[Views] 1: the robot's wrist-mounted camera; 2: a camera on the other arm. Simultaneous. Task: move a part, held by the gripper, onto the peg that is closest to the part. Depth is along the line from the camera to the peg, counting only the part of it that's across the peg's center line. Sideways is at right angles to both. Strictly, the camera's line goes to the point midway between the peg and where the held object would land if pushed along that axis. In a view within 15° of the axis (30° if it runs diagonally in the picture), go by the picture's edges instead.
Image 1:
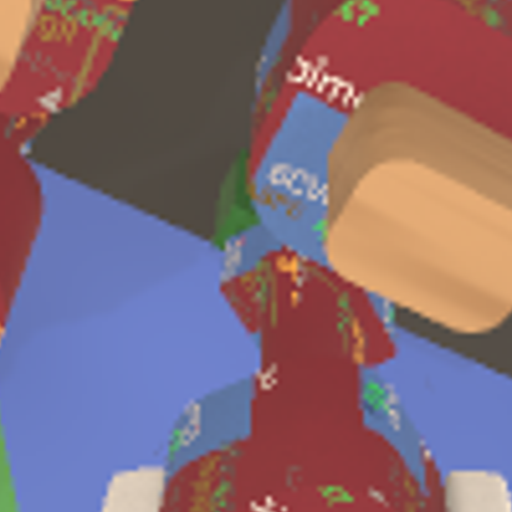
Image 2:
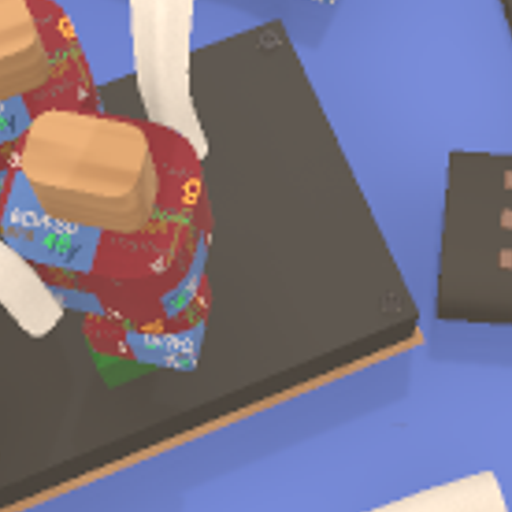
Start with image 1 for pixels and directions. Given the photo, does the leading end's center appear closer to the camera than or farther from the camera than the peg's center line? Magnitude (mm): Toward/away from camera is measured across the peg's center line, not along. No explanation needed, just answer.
Farther, 4 mm
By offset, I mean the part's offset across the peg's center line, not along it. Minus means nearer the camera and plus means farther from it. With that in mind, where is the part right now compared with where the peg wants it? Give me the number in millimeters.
+4 mm
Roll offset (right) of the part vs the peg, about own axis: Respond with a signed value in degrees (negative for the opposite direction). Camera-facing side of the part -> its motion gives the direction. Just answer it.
35
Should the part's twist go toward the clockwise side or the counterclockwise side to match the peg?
counterclockwise
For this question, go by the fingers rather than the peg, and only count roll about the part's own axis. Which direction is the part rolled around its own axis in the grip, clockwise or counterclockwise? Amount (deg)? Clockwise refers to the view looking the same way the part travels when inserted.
Counterclockwise, 27°
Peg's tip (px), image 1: [259, 250]
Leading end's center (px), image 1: [311, 275]
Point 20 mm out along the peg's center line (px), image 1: [252, 325]
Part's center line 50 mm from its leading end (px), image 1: [310, 484]
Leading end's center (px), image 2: [153, 322]
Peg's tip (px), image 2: [116, 339]
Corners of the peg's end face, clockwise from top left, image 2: [94, 338], [130, 324], [137, 340], [101, 355]
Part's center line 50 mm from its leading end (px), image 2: [118, 237]
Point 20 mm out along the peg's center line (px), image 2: [102, 313]
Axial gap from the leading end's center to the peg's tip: 1 mm
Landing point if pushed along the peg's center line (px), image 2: [153, 323]
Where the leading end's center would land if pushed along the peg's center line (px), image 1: [311, 273]
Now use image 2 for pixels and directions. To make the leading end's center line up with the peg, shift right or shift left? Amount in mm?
Left, 9 mm
